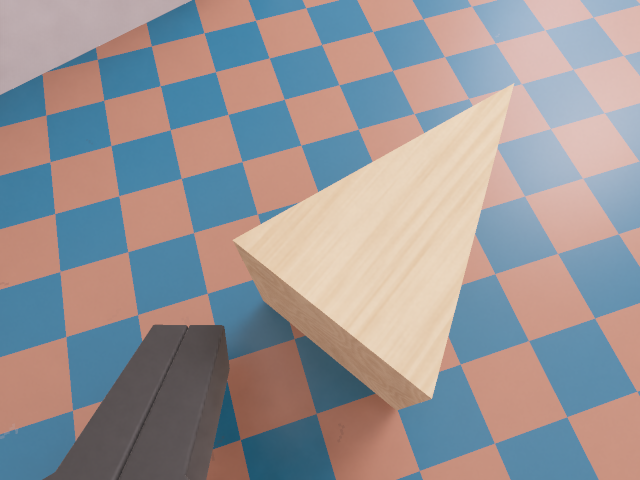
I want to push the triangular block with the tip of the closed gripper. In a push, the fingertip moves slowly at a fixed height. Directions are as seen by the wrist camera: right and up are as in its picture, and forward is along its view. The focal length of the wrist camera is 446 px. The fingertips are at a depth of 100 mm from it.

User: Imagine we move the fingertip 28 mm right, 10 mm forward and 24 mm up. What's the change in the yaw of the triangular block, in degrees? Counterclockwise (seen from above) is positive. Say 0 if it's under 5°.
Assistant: -30

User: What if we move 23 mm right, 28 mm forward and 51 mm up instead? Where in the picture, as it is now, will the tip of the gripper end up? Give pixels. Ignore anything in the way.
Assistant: [301, 148]

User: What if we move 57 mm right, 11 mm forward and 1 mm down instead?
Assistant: [435, 343]

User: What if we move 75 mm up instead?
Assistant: [192, 14]
